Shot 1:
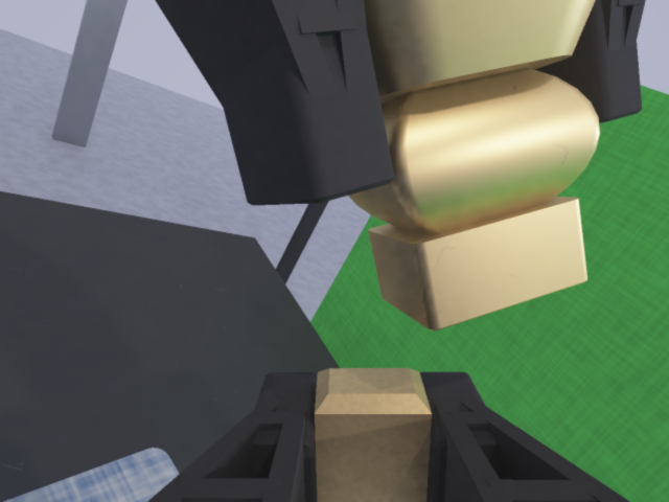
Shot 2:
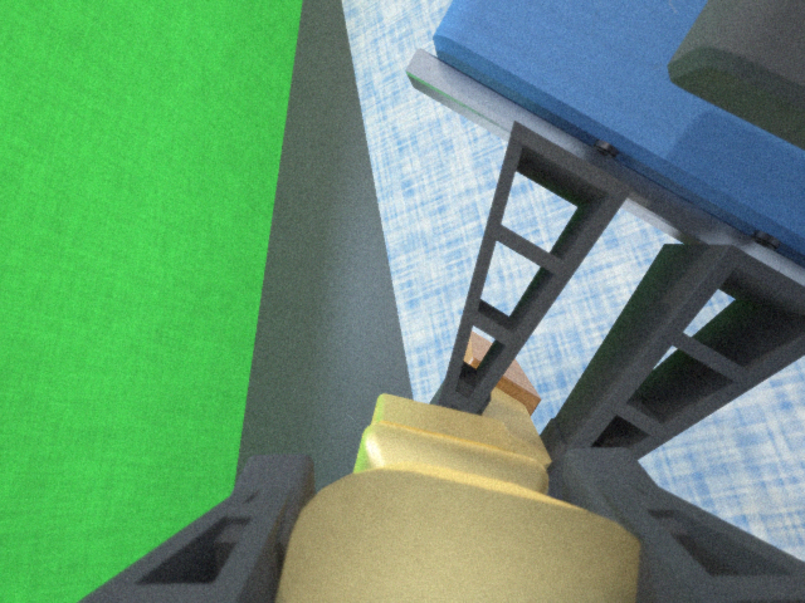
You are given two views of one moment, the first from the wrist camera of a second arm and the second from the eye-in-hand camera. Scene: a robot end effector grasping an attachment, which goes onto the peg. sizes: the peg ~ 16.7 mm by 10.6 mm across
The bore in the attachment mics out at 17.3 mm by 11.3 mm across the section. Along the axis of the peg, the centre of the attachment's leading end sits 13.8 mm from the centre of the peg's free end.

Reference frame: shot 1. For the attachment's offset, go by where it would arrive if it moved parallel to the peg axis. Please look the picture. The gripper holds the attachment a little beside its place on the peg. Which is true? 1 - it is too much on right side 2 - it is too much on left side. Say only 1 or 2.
1
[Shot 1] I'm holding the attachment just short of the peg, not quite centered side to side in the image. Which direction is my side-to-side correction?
Leftward.
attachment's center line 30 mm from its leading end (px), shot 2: [443, 560]
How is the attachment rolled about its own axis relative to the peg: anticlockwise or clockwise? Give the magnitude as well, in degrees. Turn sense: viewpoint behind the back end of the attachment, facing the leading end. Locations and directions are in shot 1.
anticlockwise, 17°
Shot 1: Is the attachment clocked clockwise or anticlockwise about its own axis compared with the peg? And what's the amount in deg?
anticlockwise, 17°
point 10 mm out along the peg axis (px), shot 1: [371, 321]
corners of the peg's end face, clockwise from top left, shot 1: [329, 368], [409, 368], [415, 393], [328, 393]
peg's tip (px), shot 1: [370, 380]
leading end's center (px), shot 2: [430, 449]
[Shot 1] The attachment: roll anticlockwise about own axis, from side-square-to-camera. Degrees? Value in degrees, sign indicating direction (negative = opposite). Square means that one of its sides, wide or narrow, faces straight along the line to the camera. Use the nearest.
29
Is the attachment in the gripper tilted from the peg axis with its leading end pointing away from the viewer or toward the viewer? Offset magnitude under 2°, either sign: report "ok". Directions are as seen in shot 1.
toward
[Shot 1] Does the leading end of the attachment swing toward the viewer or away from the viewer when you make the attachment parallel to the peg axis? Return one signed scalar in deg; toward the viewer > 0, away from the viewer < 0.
-4
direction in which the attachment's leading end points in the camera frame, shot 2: [0.02, -0.23, 0.97]
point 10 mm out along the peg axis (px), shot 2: [507, 480]
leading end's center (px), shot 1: [476, 290]
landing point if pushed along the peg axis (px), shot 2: [434, 430]
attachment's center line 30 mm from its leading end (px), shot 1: [442, 78]
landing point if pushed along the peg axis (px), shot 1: [469, 372]
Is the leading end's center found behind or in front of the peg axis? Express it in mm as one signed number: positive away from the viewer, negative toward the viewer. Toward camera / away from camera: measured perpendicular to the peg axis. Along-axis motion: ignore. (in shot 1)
4.9
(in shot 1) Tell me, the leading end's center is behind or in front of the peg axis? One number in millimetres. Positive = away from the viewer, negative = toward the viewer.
4.9
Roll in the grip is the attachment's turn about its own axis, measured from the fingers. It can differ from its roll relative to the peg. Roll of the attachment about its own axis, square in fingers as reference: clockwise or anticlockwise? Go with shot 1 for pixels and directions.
clockwise
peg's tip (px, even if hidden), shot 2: [503, 463]
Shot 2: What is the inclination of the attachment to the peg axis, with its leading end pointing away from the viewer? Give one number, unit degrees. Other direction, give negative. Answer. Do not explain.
-12
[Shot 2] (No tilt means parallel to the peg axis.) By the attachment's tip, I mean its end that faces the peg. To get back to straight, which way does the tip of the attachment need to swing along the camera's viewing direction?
Away from the camera
